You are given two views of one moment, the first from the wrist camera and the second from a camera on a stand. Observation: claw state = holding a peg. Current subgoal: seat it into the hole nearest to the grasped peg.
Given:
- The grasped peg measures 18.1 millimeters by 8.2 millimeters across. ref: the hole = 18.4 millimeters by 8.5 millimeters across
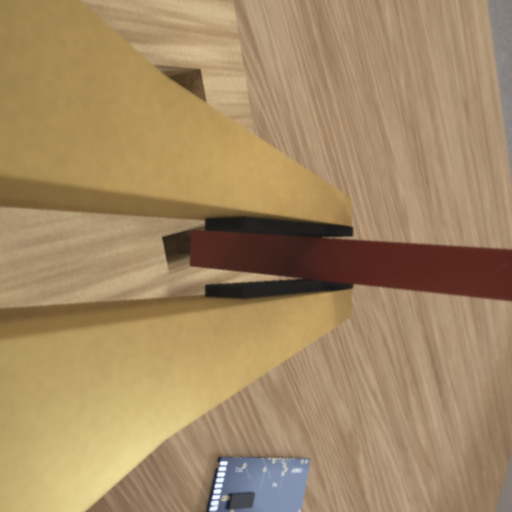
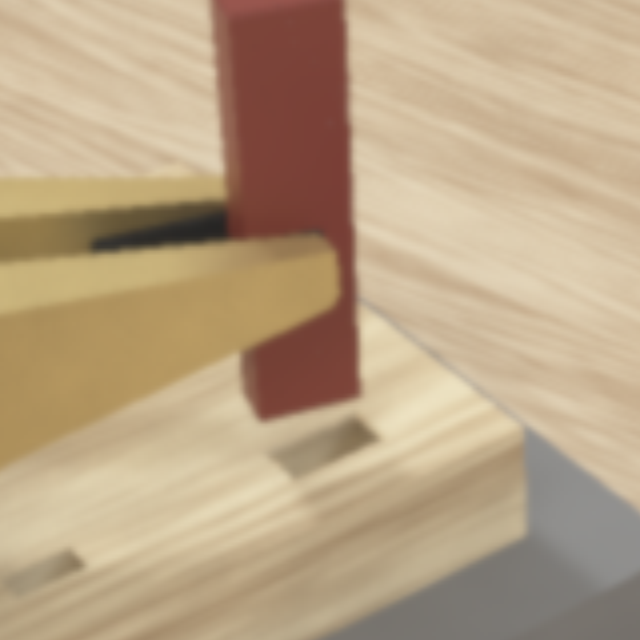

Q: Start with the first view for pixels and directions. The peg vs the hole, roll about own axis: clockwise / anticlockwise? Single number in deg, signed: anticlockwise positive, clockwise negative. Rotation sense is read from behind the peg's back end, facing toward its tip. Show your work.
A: Across its tip, its midline runs from [217, 263] to [218, 233]
Matched to the hole, that would run from [219, 262] to [215, 234]
So it's rolled about 14° clockwise
So: -14

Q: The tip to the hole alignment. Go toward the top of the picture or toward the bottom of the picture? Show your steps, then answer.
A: Tip at [217, 248], hole at [195, 245]
Gap along the axis ≈ 11.3 mm
Pushed straight in, it lands at [184, 248]
Its miss has a component of 3.1 px toward the bottom of the picture
Scale that way ≈ 3.95 px/mm
Offset = 3.1 / 3.95 = 0.8 mm
So: Up

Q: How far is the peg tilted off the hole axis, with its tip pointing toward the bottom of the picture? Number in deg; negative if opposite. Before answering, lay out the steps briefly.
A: Tip at [217, 248]
50 mm back along its center line: [408, 264]
If it were straight, that would be at [408, 246]
The difference has a component of 18.1 px toward the bottom of the picture
At about 5.19 px/mm, that's 18.1 / 5.19 = 3.5 mm
Its back end leans asin(3.5 / 50) = 4° that way, so its tip points toward the top of the picture
So: -4

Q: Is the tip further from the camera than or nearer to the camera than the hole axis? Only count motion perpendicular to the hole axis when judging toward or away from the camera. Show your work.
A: The first view: tip at [217, 248], hole at [195, 245]
The second view: tip at [302, 398], hole at [325, 445]
Let g be the gap along the axis, d the offset away from the first view's camera, and s the offset downward in the first view
s ≈ 0.8 mm
In the first view it looks 5.1 mm out along the axis: 0.68 g + 0.73 d = 5.1
In the second view it looks -3.1 mm across the axis (right is positive): 0.94 d + 0.33 s = -3.1
Solving: g = 11.3 mm, d = -3.6 mm
So: Nearer

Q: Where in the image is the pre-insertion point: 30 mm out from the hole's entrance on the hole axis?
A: [289, 244]

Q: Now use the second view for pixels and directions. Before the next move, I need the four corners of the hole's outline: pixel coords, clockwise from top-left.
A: [266, 453], [354, 413], [383, 437], [294, 477]

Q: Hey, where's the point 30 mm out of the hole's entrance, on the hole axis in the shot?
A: [311, 295]

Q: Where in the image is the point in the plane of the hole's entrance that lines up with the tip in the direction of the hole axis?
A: [307, 453]

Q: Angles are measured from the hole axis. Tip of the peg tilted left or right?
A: Left

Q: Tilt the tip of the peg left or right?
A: Right
